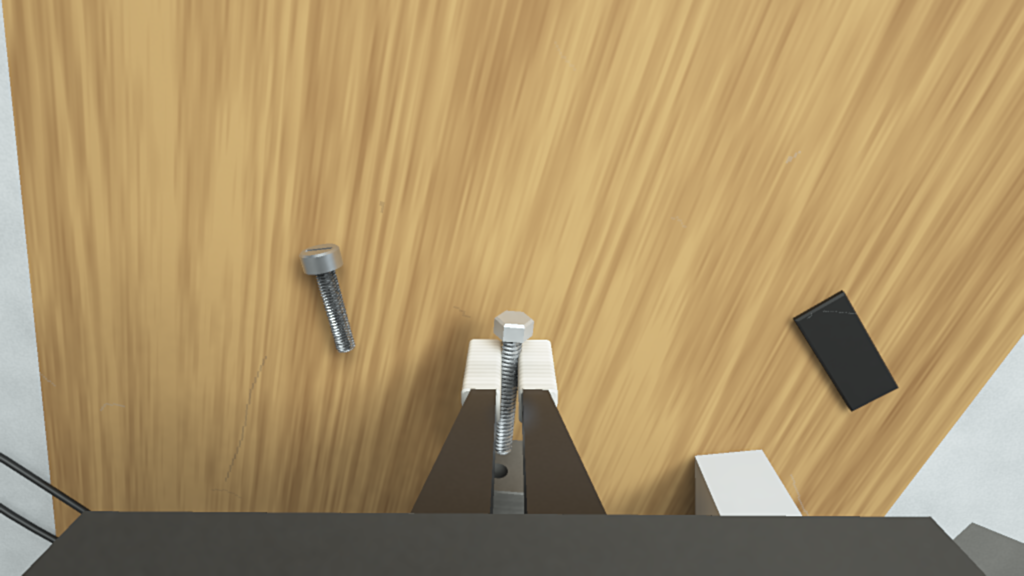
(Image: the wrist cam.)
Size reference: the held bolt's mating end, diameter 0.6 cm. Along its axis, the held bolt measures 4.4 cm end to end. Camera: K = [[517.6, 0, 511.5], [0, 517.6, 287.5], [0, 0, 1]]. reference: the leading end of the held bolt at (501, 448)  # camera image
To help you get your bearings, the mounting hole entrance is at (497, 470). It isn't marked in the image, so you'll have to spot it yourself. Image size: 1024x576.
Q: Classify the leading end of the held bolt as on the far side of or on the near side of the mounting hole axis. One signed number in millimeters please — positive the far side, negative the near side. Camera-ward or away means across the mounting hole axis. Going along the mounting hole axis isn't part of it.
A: -5
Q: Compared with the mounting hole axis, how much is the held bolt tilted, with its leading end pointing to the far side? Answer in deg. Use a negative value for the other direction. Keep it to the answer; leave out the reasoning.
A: -0.4
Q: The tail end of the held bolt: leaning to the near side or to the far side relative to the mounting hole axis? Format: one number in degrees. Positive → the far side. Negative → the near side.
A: 0.4
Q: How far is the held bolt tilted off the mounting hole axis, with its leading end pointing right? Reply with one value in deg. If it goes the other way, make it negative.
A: -0.5
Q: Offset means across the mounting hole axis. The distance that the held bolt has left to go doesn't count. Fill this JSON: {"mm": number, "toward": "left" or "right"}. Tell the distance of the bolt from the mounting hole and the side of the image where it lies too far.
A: {"mm": 1, "toward": "right"}
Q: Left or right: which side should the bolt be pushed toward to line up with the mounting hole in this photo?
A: left
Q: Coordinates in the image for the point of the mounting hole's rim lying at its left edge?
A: (487, 469)
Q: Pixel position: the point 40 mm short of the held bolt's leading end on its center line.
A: (513, 332)
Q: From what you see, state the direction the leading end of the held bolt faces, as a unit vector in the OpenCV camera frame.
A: [-0.08, 0.92, 0.39]
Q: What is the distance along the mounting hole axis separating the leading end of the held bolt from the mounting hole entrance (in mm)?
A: 14 mm
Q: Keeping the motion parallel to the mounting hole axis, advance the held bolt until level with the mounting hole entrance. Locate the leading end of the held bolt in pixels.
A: (499, 482)
